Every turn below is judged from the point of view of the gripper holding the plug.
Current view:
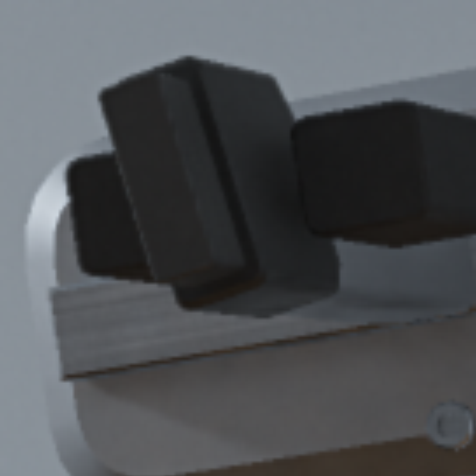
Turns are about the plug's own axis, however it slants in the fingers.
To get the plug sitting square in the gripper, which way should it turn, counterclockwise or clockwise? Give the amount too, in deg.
9° counterclockwise
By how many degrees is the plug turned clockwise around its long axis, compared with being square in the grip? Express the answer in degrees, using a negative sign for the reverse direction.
9
